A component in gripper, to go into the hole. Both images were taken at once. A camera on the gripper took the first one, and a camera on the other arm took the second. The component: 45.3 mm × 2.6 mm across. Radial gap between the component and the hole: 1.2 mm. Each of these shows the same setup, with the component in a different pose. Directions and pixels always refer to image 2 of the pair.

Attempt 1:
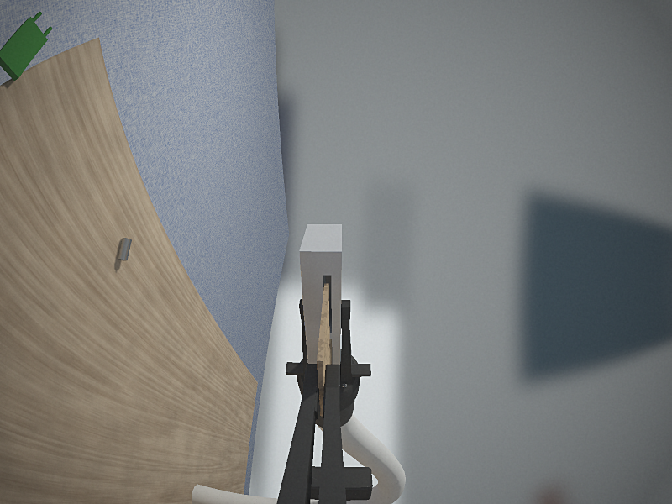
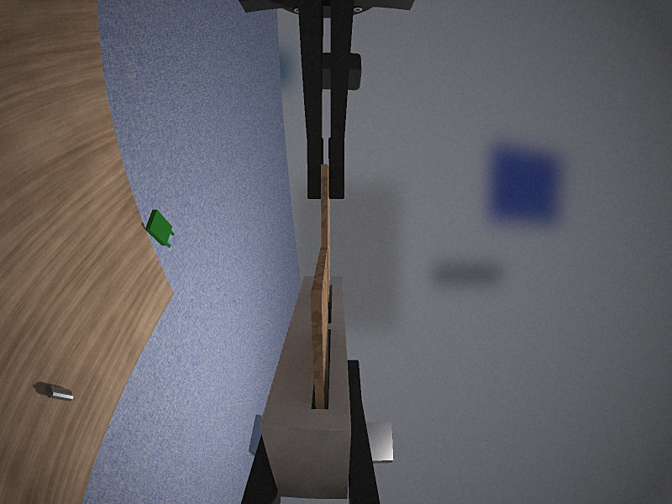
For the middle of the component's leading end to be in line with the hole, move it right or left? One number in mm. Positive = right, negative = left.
0.0
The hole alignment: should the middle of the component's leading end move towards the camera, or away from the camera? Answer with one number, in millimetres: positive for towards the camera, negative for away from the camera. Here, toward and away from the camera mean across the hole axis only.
0.0
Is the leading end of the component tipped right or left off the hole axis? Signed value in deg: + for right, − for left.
0
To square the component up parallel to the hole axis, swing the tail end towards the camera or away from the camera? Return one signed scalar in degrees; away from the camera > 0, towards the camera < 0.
0
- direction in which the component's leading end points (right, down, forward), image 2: [0.00, 0.97, 0.25]

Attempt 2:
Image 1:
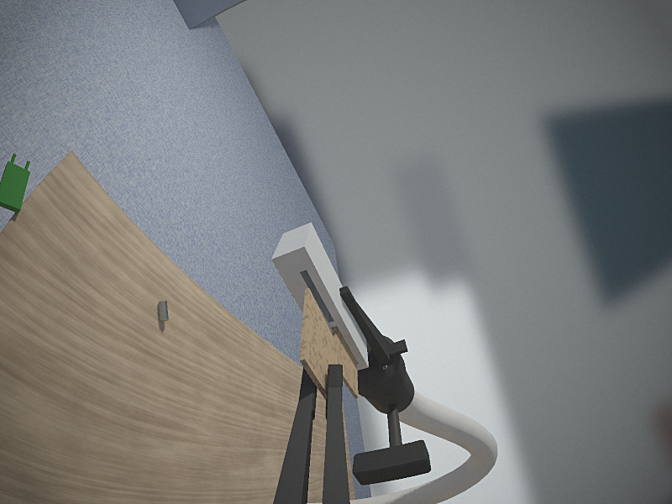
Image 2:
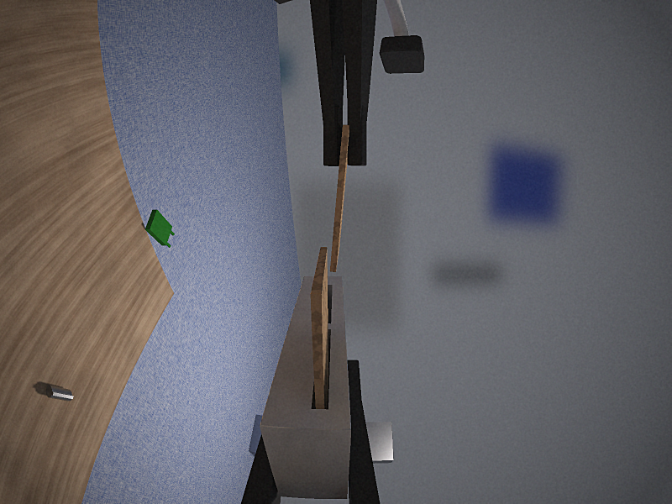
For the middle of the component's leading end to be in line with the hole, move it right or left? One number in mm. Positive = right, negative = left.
-4.3
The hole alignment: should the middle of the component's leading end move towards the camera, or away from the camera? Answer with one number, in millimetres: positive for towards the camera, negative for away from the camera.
0.1
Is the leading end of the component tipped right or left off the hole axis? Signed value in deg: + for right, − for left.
-5
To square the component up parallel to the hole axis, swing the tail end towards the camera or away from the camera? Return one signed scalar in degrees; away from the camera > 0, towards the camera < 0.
-2
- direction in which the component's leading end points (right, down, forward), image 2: [-0.09, 0.97, 0.23]

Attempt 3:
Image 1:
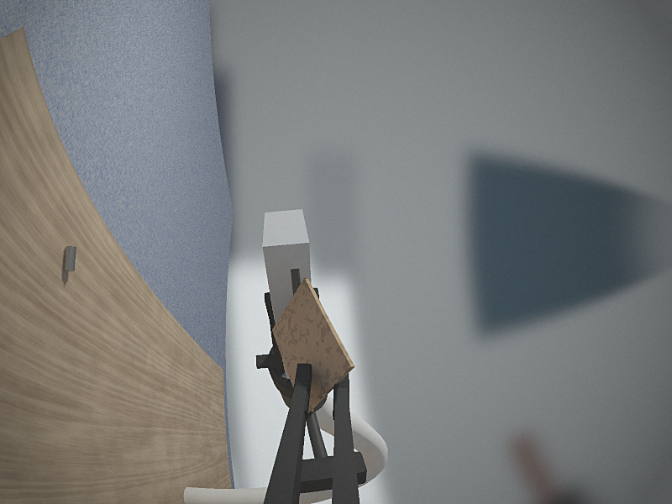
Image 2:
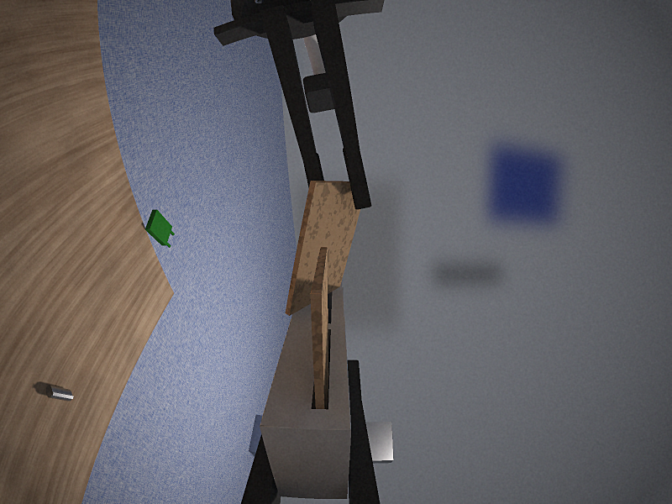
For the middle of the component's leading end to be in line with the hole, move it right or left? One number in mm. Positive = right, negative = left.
5.9
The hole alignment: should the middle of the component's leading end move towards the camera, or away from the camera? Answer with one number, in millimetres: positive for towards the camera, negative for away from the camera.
-1.1
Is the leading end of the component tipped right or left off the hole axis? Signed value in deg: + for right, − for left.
-13
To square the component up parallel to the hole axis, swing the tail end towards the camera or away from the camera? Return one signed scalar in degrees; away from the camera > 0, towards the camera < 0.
7
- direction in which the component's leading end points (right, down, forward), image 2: [-0.22, 0.91, 0.35]

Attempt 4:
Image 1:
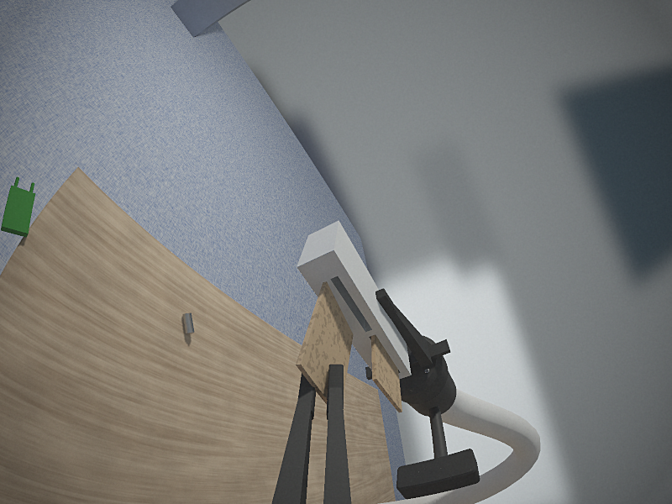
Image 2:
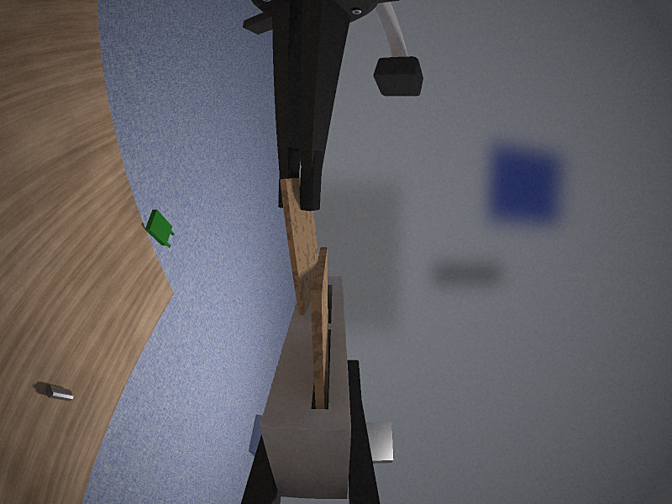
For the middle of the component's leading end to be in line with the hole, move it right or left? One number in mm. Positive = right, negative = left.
7.9
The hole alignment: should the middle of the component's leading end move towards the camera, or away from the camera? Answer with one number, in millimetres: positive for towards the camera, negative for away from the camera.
3.0
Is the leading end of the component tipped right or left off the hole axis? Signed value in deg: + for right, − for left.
6
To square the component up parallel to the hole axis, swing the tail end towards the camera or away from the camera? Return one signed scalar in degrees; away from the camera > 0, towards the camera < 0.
-1
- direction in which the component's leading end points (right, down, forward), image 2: [0.10, 0.96, 0.25]

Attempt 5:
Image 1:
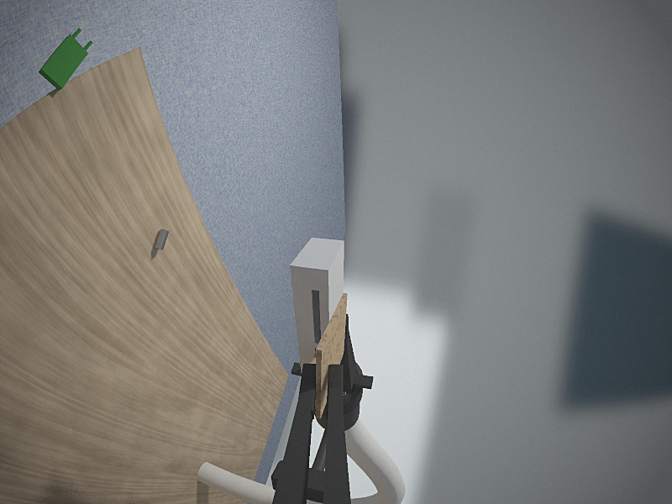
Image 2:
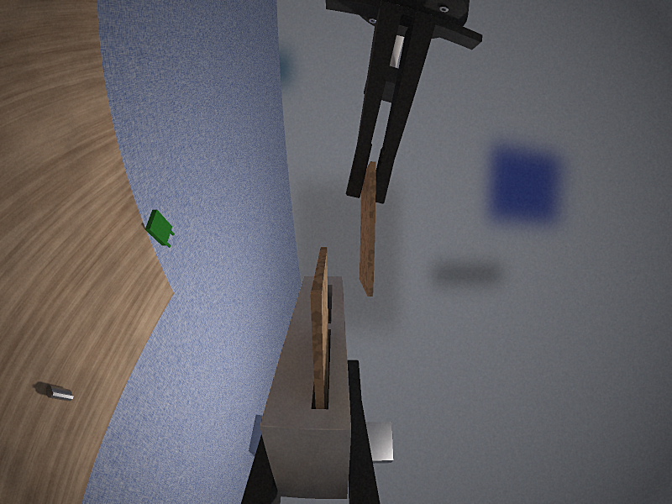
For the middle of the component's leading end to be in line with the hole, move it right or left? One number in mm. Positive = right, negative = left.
-19.9
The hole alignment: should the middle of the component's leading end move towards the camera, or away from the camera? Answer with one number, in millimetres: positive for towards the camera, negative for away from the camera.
5.2
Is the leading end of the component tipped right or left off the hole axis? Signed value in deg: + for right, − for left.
-1
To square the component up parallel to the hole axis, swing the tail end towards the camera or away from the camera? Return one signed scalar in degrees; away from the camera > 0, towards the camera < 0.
-10
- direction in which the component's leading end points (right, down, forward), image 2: [-0.02, 1.00, 0.08]

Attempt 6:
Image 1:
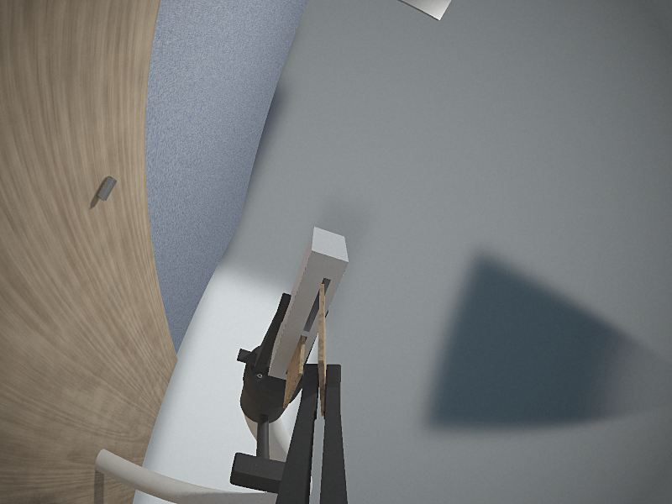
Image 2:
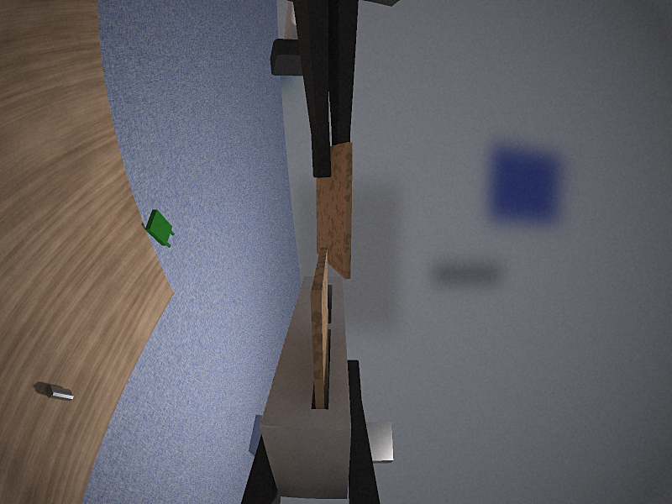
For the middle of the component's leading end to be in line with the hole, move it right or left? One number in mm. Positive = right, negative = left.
-2.5
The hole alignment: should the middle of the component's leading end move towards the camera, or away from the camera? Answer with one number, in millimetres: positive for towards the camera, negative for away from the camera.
8.0
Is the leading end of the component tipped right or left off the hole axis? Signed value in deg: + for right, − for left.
0
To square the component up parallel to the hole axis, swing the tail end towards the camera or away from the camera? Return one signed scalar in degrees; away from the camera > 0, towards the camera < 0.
1
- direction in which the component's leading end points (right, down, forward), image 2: [0.00, 0.96, 0.27]
